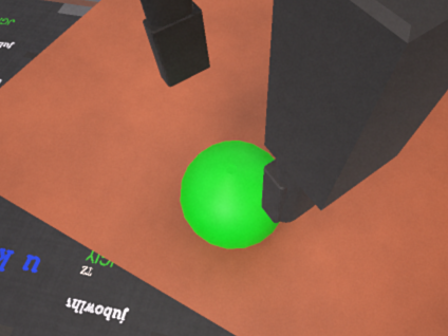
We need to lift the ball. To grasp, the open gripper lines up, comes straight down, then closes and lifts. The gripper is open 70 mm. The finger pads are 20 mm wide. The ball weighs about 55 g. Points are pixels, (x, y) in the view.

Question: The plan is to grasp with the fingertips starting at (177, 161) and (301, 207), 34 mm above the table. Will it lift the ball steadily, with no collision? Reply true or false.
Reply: true
